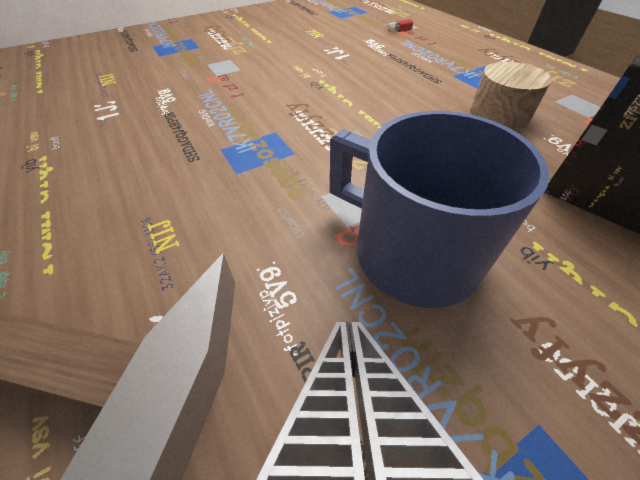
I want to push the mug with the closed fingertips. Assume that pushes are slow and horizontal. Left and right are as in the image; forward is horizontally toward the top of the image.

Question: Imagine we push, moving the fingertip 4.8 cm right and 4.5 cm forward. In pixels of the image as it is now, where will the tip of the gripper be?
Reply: (436, 250)

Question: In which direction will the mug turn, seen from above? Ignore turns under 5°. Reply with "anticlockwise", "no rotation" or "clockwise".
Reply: anticlockwise
